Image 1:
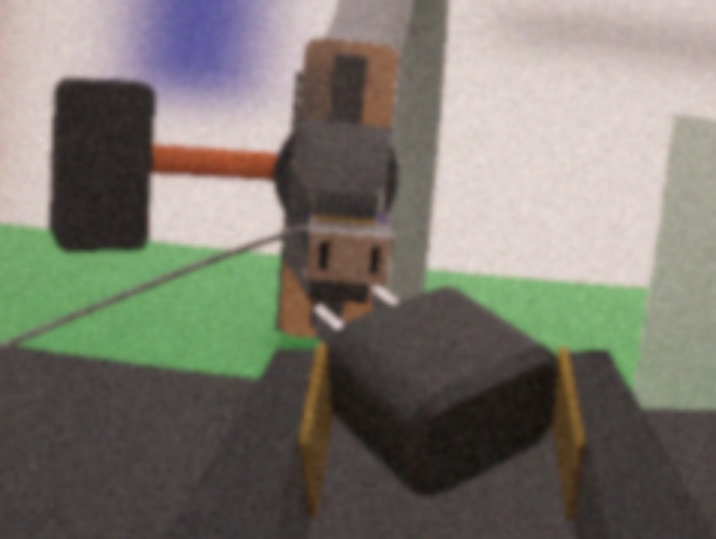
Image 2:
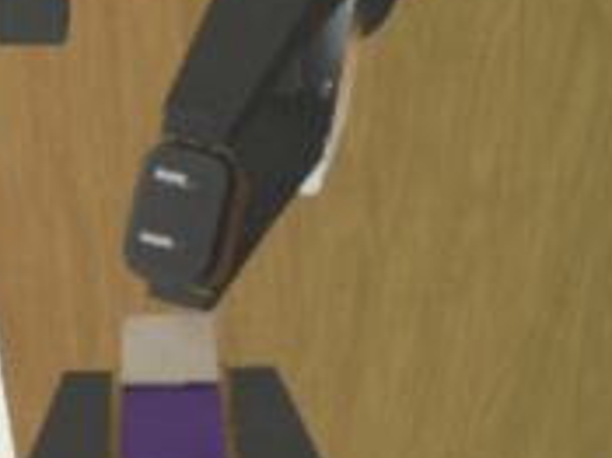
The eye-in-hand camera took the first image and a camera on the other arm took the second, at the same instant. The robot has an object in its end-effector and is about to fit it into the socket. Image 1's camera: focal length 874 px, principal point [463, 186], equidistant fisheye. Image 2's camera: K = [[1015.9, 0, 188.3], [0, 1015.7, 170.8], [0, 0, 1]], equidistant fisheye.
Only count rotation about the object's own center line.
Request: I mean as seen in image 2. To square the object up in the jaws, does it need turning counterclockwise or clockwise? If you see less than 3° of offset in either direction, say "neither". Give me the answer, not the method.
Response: neither

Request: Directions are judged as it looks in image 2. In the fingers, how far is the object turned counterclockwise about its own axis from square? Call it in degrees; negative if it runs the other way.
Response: 0
